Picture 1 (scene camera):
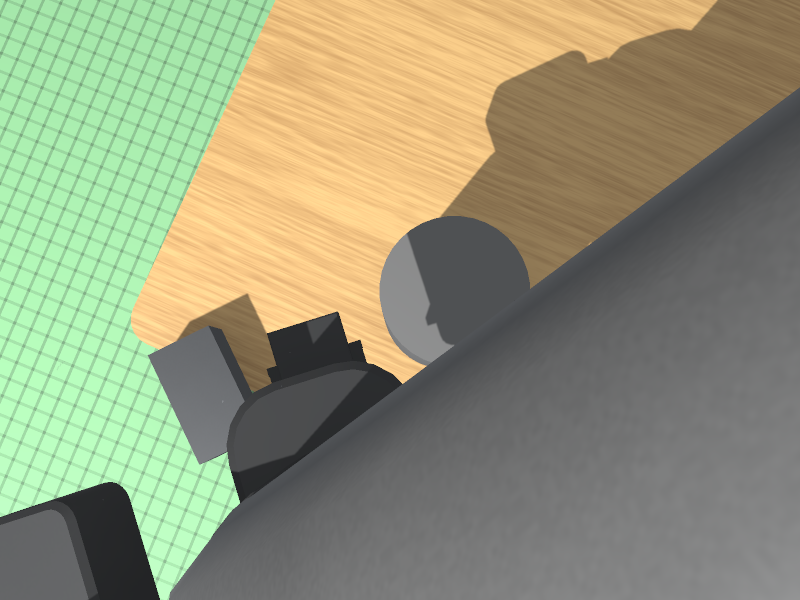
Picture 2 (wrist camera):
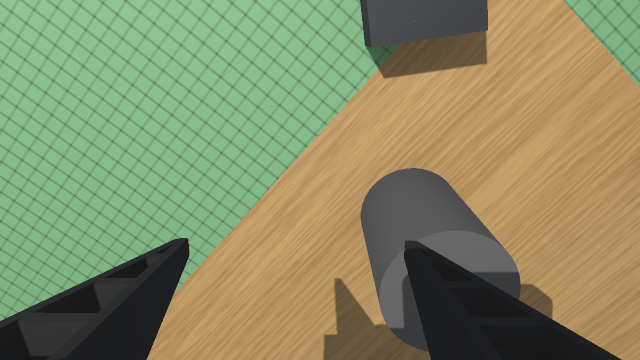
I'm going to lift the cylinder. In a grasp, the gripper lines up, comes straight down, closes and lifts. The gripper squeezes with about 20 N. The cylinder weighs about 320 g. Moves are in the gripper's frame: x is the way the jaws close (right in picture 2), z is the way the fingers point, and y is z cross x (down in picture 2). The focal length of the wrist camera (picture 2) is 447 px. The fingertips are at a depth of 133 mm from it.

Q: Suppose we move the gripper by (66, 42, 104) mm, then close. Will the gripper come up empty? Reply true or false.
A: true
